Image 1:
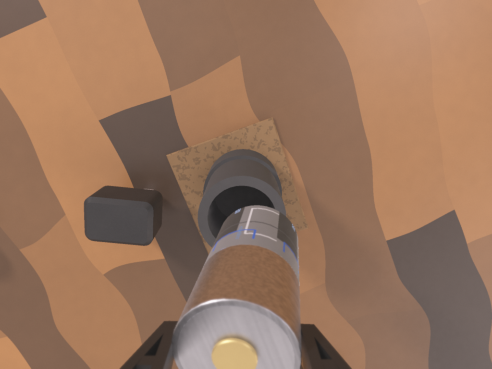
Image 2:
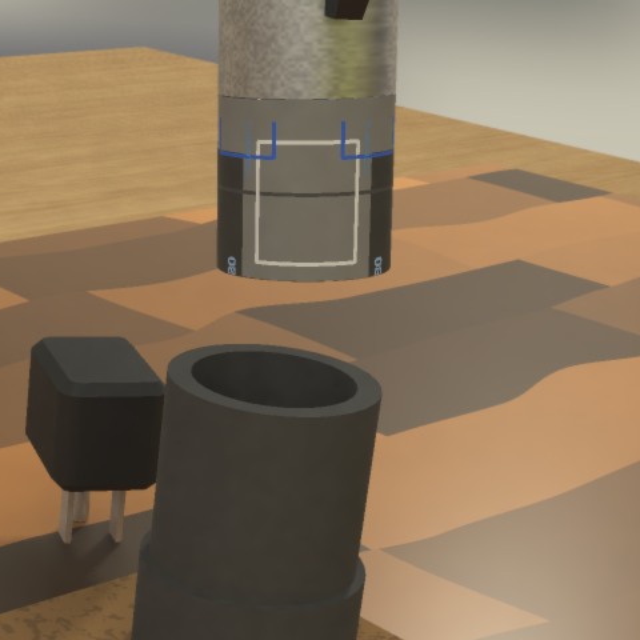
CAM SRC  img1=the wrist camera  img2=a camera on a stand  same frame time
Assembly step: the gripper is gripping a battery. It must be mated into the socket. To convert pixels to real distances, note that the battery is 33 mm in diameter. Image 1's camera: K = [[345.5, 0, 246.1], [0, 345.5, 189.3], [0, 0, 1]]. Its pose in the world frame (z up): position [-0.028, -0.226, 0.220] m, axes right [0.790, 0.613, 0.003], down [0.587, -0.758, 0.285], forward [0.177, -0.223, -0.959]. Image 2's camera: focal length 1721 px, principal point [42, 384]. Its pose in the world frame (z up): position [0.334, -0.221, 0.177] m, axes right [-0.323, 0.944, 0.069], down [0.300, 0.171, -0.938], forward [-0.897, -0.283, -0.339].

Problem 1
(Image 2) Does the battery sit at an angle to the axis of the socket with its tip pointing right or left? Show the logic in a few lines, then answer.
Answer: Tip at [302, 267]
30 mm back along its center line: [305, 110]
If it were straight, that would be at [322, 113]
The difference has a component of 16.4 px left
At about 5.4 px/mm, that's 16.4 / 5.4 = 3.0 mm
Its rear end leans asin(3.0 / 30) = 6° that way, so its tip points right
Answer: Right

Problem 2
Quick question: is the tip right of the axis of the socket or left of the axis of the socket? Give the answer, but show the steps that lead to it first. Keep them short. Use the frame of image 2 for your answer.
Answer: Tip at [302, 267], socket at [273, 378]
Gap along the axis ≈ 25.1 mm
Pushed straight in, it lands at [287, 390]
Its miss has a component of 14.9 px right
Scale that way ≈ 5.08 px/mm
Offset = 14.9 / 5.08 = 2.9 mm
Answer: Right

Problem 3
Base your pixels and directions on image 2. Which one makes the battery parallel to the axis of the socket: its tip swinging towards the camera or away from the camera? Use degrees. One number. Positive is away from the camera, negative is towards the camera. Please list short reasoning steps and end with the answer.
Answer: If it were straight, the battery would be seen about 75° from end-on
It's seen about 80° from end-on
Its rear end leans 80 - 75 = 5° away from the camera, so its tip points towards the camera
Answer: 5

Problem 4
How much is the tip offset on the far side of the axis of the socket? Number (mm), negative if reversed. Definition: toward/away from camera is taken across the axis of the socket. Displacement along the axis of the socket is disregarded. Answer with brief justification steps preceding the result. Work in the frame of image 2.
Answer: Image 2: tip at [302, 267], socket at [273, 378]
Image 1: tip at [258, 241], socket at [242, 218]
Let g be the gap along the axis, d the offset away from image 2's camera, and s the offset to the right in image 2
s ≈ 2.9 mm
In image 2 it looks 21.7 mm out along the axis: 0.95 g + 0.32 d = 21.7
In image 1 it looks 7.0 mm across the axis (right is positive): -0.89 d + 0.45 s = 7.0
Solving: g = 25.0 mm, d = -6.4 mm
Answer: -6.4
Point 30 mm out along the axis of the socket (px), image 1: [241, 246]
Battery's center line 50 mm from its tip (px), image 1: [241, 325]
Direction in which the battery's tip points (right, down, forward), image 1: [0.13, -0.32, 0.94]
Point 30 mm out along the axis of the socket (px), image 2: [291, 233]
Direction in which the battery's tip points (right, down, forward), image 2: [0.02, 0.97, 0.23]
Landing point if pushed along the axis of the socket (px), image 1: [256, 219]

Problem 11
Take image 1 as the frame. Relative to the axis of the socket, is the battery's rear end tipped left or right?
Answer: Left

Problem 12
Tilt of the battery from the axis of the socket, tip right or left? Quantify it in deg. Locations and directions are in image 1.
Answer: Right, 8 deg

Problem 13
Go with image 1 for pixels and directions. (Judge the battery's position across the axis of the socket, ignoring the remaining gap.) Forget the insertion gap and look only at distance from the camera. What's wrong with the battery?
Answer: Too far from the camera.

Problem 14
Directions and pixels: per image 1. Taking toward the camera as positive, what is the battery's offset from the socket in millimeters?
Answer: -0.7 mm
